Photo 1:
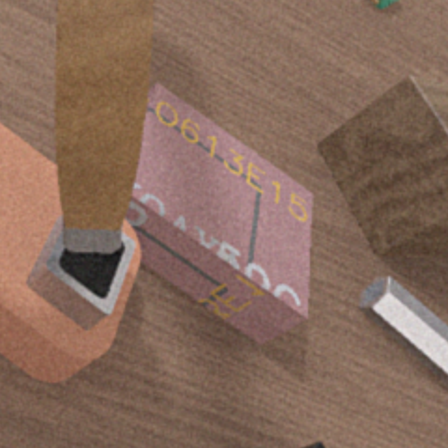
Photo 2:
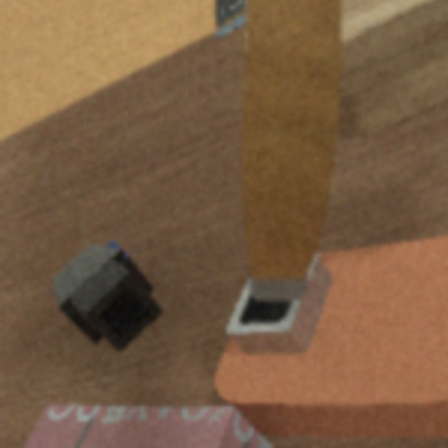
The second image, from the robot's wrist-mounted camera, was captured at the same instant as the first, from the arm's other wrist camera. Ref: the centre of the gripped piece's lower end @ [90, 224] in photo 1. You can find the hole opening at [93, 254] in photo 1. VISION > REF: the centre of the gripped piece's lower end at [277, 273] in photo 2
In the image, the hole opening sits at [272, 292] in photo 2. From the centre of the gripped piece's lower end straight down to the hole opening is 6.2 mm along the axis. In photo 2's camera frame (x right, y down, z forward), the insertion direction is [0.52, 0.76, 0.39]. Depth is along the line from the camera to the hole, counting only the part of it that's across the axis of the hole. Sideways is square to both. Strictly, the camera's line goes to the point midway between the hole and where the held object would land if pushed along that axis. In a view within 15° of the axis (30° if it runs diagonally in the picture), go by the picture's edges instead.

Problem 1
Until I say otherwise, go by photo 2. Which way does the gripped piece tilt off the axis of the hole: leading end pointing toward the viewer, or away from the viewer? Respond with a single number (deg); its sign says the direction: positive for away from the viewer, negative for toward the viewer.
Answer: 20
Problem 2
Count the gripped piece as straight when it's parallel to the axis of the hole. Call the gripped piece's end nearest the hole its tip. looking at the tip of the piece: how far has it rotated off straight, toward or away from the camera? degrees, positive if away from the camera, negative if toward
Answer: +20°
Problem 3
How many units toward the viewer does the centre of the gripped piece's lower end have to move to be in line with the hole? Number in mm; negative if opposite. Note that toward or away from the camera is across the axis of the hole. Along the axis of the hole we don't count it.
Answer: -4
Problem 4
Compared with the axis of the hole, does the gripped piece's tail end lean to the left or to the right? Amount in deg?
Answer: 24 degrees right
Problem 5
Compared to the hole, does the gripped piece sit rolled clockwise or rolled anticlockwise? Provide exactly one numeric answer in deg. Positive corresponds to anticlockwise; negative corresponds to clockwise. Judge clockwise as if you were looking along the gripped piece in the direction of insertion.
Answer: 19
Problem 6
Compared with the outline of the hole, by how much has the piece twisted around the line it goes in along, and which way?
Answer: Anticlockwise, 19°.
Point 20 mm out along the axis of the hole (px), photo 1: [150, 205]
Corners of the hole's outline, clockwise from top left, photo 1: [82, 210], [126, 243], [104, 301], [57, 265]
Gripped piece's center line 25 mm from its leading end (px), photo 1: [95, 130]
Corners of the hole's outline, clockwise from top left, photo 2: [262, 265], [307, 260], [283, 322], [236, 324]
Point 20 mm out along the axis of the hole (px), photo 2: [223, 228]
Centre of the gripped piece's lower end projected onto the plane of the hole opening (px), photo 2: [291, 292]
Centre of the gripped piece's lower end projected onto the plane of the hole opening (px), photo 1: [74, 238]
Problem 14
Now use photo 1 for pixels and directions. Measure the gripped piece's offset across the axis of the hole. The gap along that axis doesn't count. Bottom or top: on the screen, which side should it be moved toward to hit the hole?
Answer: bottom
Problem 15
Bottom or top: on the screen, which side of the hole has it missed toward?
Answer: top
